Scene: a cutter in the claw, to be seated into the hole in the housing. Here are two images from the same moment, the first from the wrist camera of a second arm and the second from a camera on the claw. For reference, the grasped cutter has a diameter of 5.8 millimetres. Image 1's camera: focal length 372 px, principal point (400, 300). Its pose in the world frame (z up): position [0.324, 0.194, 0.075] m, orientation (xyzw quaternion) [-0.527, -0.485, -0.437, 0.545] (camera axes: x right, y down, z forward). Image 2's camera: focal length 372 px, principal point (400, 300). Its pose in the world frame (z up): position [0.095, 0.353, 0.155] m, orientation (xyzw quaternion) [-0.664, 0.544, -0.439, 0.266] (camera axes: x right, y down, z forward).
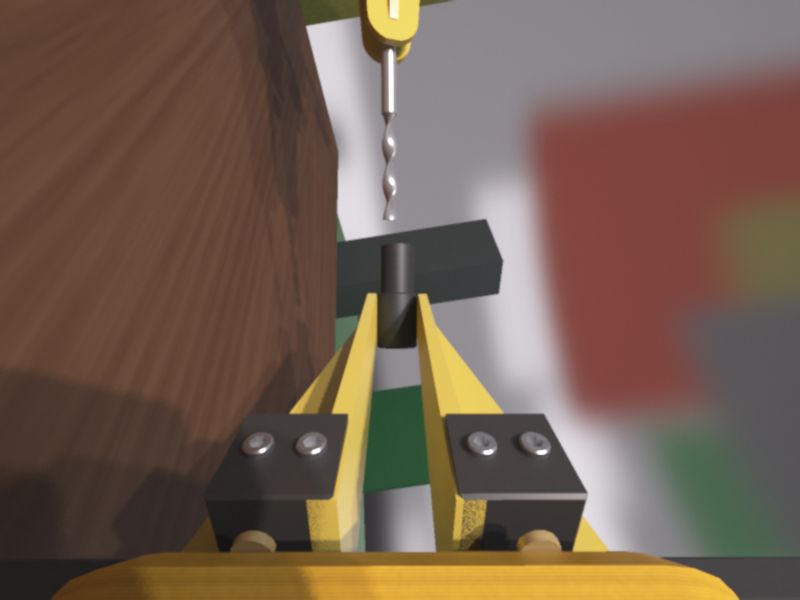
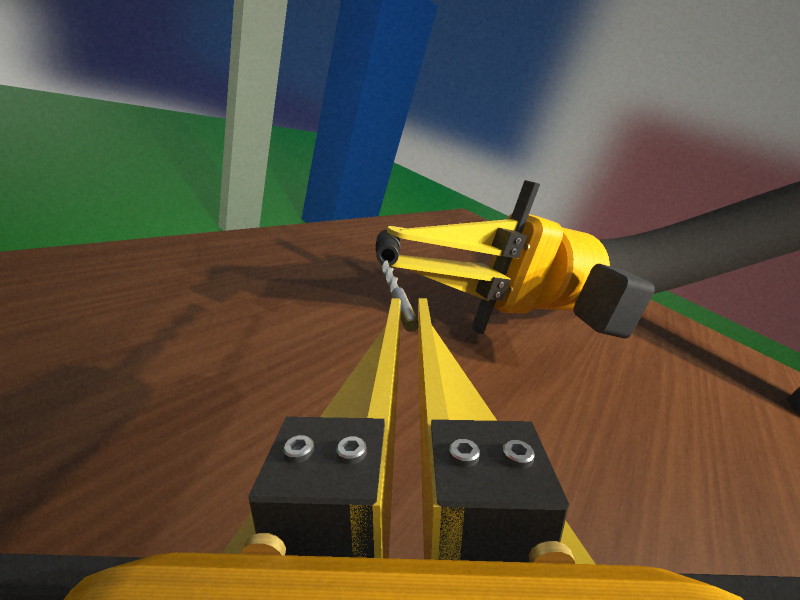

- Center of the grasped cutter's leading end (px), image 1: (389, 219)
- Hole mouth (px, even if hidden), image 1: (397, 245)
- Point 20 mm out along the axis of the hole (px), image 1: (397, 196)
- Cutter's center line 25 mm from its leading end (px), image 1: (389, 155)
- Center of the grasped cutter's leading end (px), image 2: (385, 265)
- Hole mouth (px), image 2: (387, 255)
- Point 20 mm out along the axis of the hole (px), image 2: (387, 264)
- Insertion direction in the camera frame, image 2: [-0.02, -0.36, 0.93]
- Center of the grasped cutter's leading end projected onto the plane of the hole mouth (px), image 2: (386, 260)
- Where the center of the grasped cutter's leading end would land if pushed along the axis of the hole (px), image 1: (389, 245)
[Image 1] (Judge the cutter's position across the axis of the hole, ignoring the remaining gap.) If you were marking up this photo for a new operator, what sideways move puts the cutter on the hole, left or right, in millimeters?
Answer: Right, 3 mm
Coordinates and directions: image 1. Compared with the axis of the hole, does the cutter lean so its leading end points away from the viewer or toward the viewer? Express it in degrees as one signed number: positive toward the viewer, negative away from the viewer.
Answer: -9
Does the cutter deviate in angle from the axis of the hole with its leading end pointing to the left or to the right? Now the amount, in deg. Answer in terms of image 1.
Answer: 1° right
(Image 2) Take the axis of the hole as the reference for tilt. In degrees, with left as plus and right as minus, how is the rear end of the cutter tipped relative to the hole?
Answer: -8°
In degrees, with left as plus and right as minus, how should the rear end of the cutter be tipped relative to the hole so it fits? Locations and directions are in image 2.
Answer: +8°
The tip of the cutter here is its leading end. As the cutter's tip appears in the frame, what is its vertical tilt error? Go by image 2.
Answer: Tip tilted up
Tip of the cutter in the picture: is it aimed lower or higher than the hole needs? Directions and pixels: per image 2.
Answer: higher
